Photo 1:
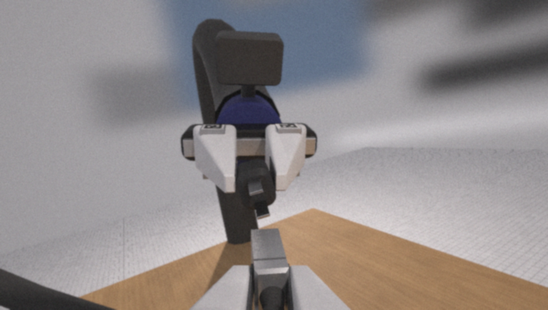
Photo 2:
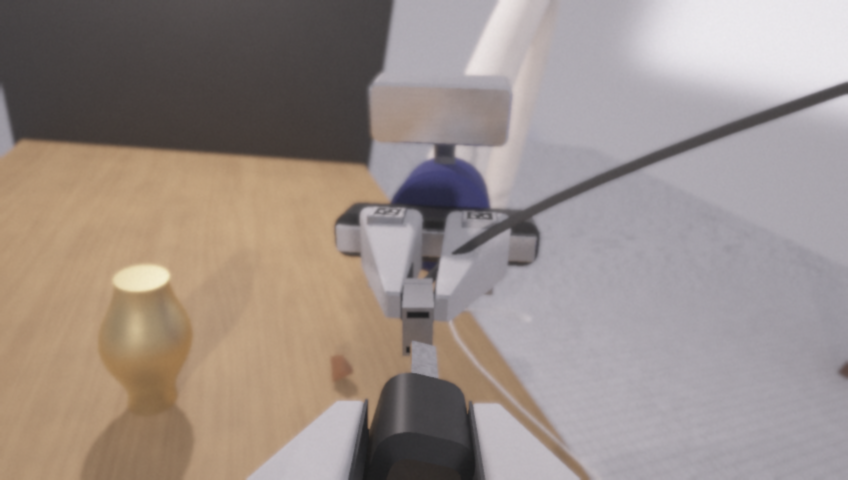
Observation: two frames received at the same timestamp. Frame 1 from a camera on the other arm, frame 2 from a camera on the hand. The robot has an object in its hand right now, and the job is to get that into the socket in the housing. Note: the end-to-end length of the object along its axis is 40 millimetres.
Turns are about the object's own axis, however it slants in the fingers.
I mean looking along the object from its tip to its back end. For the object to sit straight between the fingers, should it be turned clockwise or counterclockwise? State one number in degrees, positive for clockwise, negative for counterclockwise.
15.1

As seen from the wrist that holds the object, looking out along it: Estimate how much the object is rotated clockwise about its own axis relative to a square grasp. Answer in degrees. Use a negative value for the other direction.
15.1

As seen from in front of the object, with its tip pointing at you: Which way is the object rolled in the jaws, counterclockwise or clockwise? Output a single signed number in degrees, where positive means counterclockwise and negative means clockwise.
15.1
